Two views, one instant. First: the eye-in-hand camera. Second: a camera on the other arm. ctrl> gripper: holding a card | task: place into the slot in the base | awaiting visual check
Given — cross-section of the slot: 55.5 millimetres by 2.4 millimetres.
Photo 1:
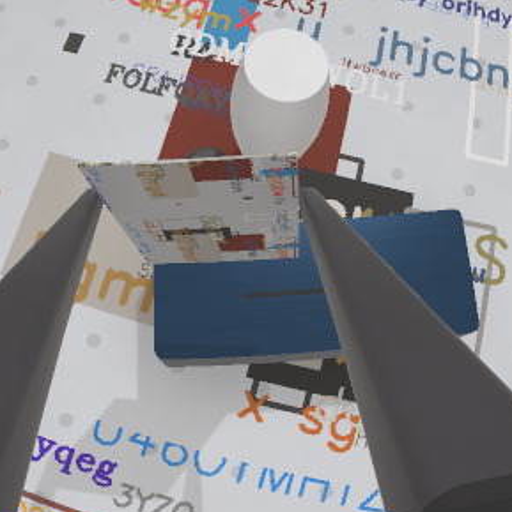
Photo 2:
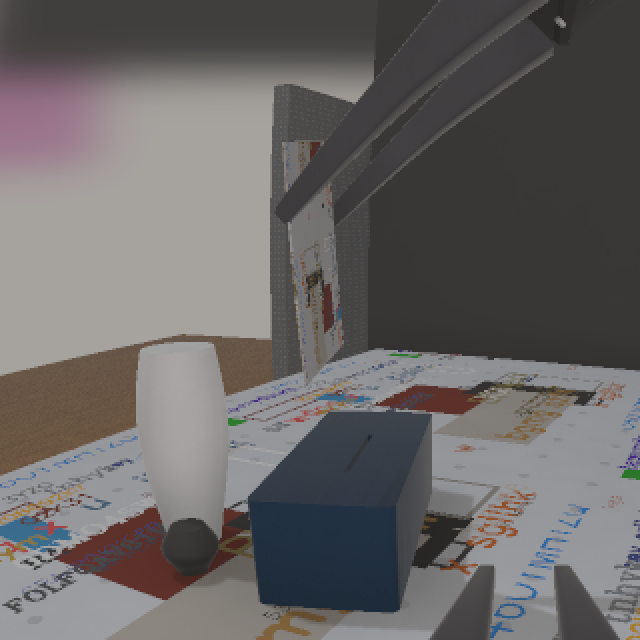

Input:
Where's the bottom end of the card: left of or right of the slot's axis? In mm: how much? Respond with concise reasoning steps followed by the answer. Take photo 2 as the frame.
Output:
Tip at (326, 363), slot at (359, 451)
Gap along the axis ≈ 47.8 mm
Pushed straight in, it lands at (330, 478)
Its miss has a component of 30.1 px left
Scale that way ≈ 2.28 px/mm
Offset = 30.1 / 2.28 = 13.2 mm
Answer: Left, 13.2 mm
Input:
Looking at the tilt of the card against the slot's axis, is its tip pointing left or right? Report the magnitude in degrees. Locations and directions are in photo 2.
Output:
Right, 5°
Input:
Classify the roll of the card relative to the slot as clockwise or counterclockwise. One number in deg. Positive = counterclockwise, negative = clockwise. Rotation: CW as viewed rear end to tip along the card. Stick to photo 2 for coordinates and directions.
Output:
-2
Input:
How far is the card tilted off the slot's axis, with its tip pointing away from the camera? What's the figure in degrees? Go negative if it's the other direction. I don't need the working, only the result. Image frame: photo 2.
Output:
6
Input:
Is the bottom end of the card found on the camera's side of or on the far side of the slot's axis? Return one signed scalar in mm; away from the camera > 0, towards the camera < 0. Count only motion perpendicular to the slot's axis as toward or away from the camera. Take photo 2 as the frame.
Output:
-35.9
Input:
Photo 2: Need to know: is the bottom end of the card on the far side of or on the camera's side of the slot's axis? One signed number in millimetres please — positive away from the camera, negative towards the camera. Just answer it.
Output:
-35.9
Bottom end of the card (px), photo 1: (223, 260)
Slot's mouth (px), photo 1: (310, 291)
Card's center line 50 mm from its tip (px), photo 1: (204, 212)
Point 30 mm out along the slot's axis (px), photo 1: (321, 277)
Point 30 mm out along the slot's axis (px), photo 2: (357, 387)
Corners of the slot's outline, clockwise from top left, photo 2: (368, 434), (372, 435), (349, 471), (344, 470)
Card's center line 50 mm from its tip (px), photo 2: (314, 236)
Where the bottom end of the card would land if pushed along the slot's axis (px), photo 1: (220, 286)
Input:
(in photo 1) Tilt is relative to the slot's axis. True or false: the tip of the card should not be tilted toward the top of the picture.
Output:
False
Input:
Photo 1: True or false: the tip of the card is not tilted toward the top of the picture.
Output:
True
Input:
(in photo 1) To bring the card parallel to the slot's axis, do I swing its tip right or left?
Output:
Left
